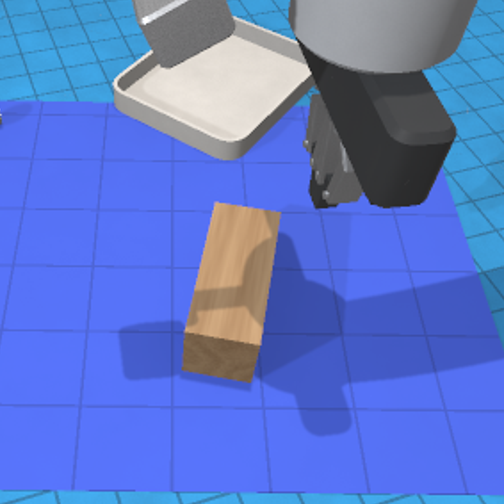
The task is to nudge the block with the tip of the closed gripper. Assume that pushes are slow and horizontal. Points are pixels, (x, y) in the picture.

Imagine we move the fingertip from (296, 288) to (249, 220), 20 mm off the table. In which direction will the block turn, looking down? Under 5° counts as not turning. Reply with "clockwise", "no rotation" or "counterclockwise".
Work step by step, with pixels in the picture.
In the picture, it goes mostly up.
The center of mass is at (232, 289).
The push's line passes right of the center of mass.
Pushing up, right of the center of mass, turns it counterclockwise.
Answer: counterclockwise
